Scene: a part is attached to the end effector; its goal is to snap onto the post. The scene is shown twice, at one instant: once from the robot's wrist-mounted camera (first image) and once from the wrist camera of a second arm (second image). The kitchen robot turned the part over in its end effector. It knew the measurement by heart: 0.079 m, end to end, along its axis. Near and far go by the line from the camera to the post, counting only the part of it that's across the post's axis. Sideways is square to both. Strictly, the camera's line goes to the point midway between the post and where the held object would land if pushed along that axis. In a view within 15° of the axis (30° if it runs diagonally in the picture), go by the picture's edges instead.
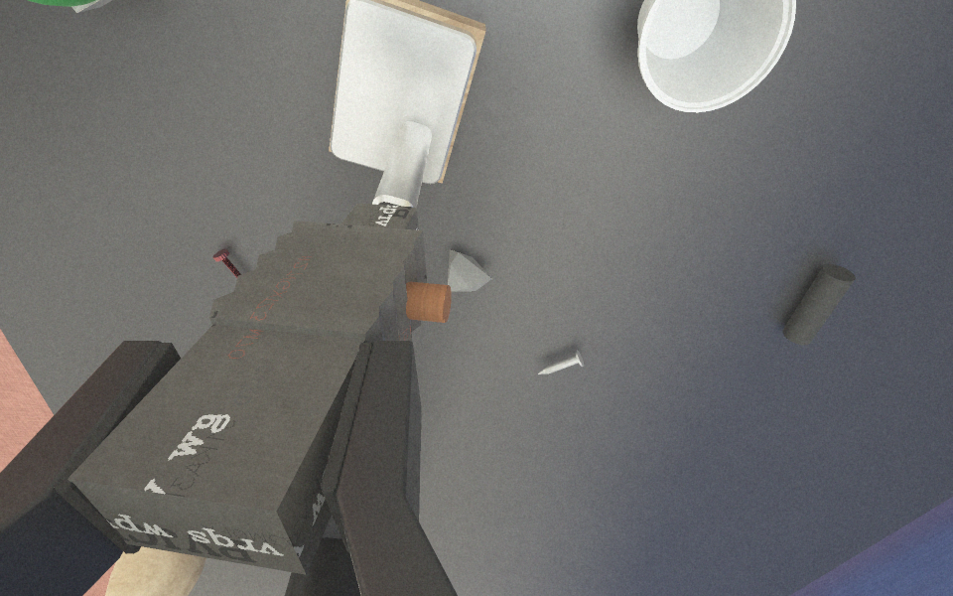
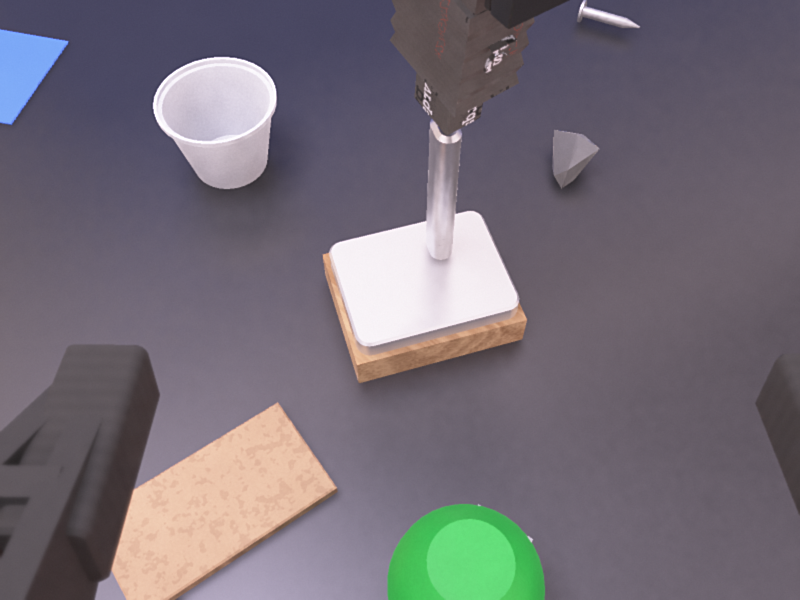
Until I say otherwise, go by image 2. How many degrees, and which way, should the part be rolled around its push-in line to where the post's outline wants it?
17° clockwise.

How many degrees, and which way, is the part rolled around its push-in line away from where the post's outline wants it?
17° counterclockwise.

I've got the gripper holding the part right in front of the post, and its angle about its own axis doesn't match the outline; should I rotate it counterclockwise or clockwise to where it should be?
Rotate it 17° clockwise.

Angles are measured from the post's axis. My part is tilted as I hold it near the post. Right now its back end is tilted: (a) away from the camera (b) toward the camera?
b

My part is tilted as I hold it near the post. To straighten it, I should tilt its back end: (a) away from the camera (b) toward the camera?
a

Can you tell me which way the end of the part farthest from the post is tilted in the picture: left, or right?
Right

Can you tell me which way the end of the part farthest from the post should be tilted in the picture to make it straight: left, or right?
Left
